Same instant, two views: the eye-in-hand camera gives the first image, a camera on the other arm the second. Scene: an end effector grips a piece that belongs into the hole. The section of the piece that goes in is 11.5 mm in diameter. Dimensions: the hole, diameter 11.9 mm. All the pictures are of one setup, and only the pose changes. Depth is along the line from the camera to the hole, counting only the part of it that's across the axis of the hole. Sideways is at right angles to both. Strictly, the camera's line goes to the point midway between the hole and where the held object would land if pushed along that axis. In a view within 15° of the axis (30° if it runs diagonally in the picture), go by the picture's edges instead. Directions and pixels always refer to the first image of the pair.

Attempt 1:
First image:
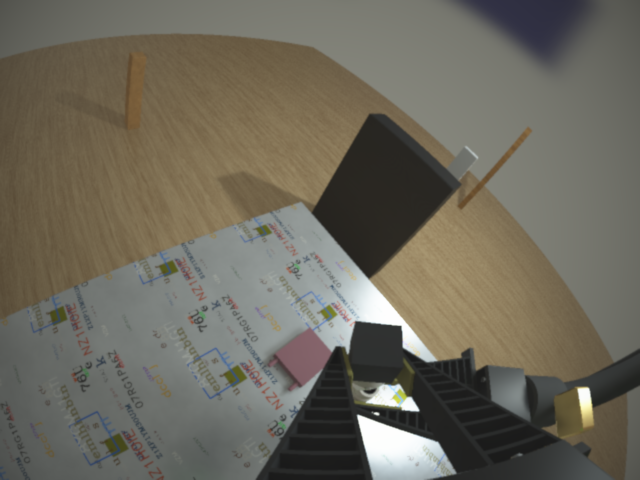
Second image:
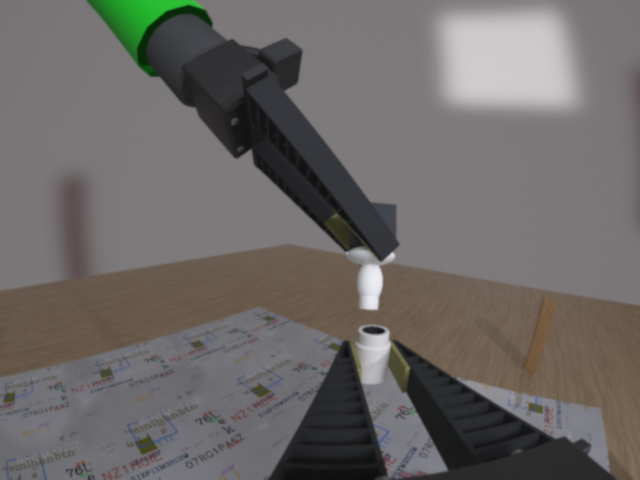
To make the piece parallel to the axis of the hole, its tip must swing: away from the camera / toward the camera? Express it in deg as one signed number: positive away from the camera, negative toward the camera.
-12.6
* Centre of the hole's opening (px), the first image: [369, 385]
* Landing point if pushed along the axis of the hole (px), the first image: [355, 386]
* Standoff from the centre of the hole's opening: 9.1 mm

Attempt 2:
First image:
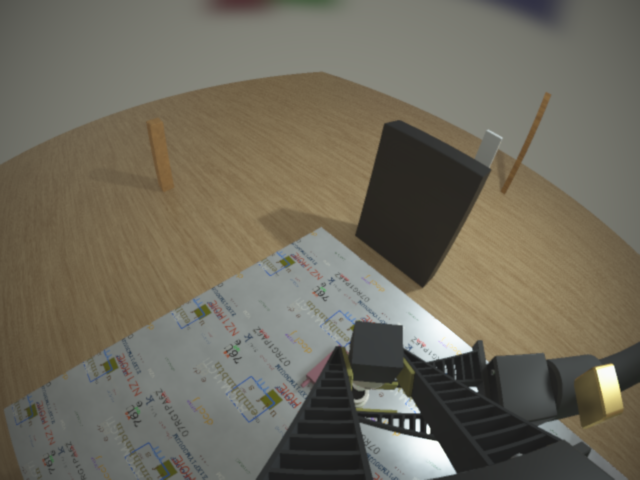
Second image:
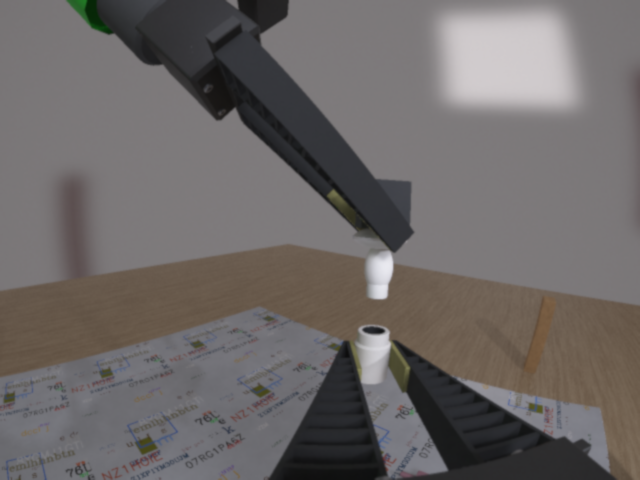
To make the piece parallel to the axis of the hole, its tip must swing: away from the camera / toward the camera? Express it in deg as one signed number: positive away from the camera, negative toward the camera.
0.1
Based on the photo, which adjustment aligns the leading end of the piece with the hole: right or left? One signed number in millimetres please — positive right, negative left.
0.1
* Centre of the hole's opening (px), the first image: [356, 391]
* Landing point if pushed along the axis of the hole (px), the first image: [356, 391]
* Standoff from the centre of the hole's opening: 19.8 mm

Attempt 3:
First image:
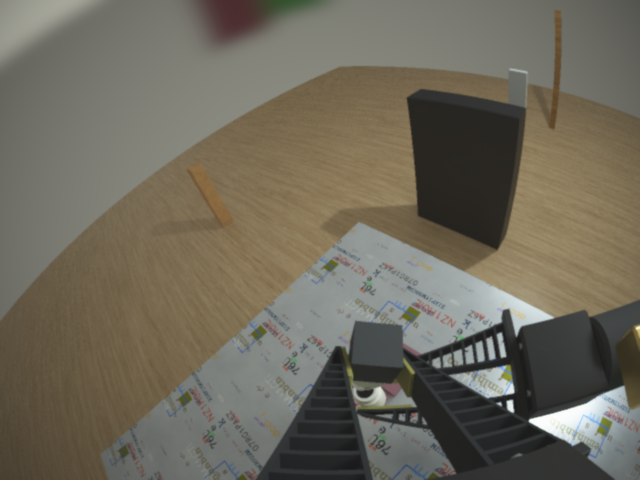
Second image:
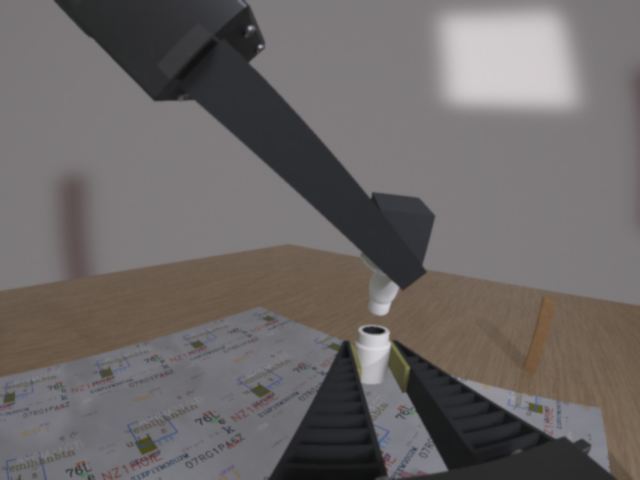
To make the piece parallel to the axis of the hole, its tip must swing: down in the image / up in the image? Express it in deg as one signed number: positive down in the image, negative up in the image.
-0.3
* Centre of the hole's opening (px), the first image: [364, 389]
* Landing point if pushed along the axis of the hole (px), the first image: [364, 387]
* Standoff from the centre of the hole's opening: 12.5 mm

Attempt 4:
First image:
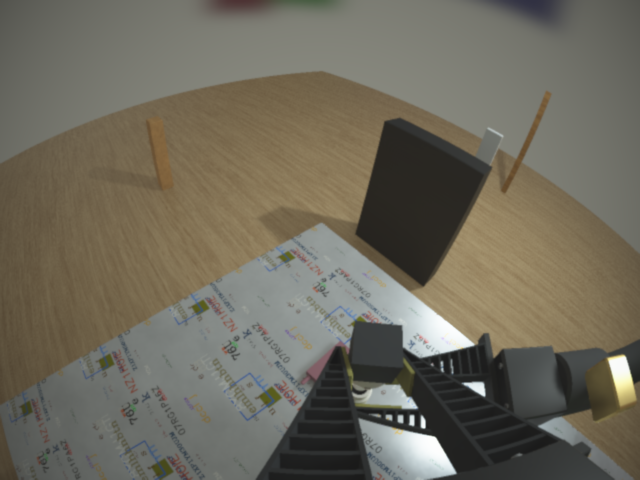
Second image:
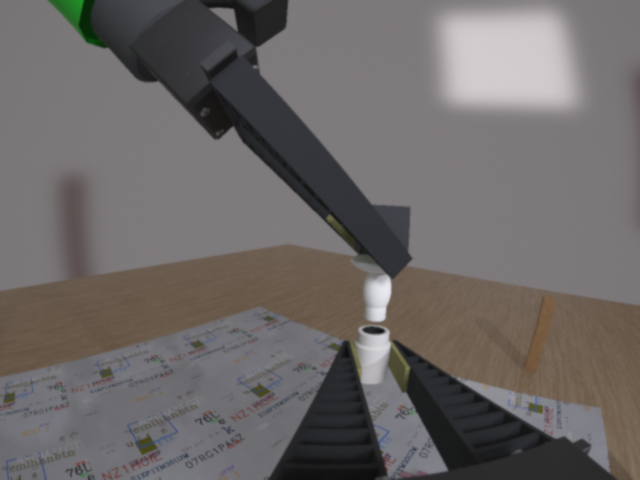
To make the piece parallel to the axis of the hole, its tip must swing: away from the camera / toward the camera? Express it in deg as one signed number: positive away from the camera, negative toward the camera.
0.0
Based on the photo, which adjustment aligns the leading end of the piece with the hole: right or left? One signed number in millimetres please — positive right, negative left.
0.0
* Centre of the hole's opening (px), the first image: [359, 386]
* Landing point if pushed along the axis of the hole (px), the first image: [359, 386]
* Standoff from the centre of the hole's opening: 7.1 mm

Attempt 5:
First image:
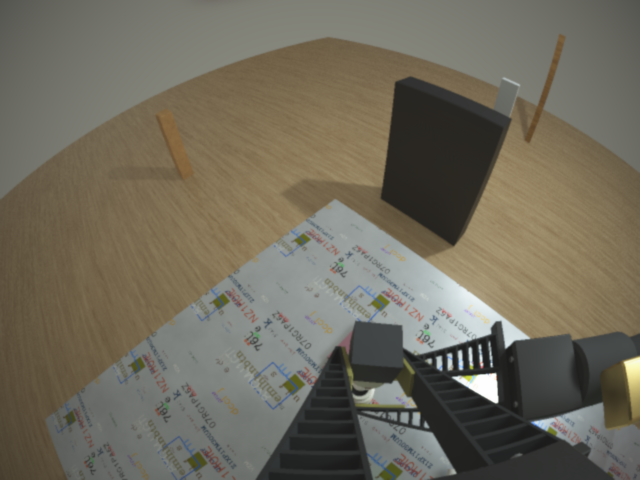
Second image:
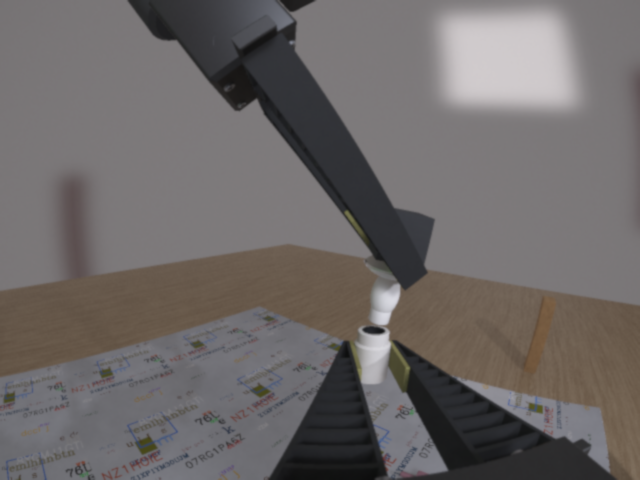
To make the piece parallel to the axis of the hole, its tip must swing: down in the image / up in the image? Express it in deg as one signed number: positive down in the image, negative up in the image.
-6.6
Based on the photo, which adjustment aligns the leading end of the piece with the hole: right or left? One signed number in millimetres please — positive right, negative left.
-0.7
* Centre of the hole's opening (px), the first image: [359, 387]
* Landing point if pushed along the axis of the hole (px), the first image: [360, 384]
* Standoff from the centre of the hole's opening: 6.1 mm

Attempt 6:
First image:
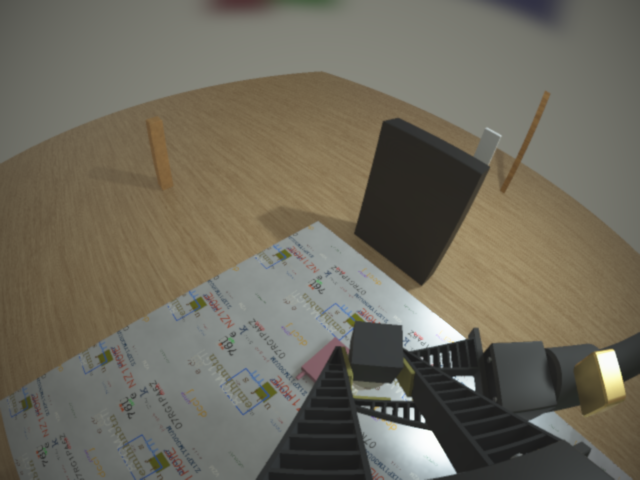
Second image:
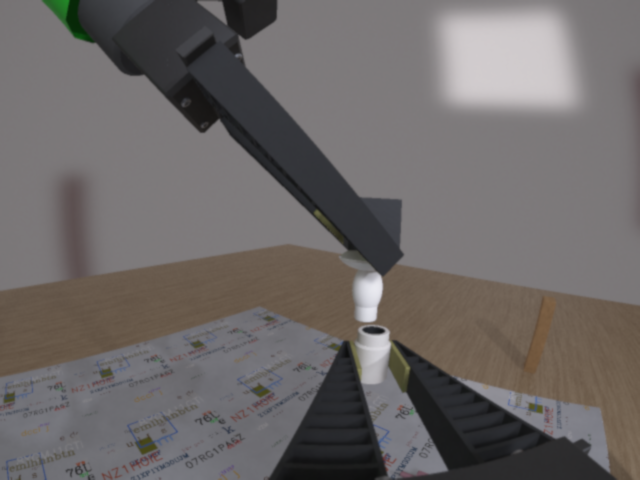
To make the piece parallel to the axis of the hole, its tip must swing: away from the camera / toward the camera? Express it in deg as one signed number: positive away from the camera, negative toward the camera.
0.0
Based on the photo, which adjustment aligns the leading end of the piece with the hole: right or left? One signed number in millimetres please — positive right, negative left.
-9.4
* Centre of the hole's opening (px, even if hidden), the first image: [348, 377]
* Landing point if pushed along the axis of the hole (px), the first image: [358, 387]
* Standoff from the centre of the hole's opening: 9.8 mm
